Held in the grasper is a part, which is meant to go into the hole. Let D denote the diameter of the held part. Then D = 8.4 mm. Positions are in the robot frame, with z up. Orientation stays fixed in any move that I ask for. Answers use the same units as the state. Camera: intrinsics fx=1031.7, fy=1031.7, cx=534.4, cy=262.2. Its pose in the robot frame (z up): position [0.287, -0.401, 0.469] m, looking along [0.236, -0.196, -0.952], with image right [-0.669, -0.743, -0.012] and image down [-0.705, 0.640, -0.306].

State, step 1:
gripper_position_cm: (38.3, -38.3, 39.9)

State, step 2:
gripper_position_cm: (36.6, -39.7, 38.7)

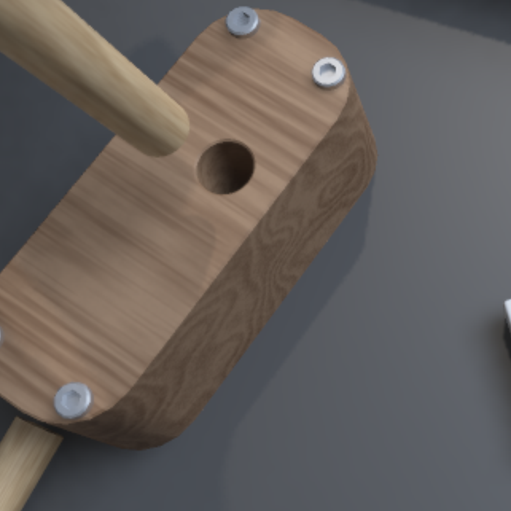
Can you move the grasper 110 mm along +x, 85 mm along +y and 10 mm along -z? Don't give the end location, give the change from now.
(11.0, 8.5, -1.0)
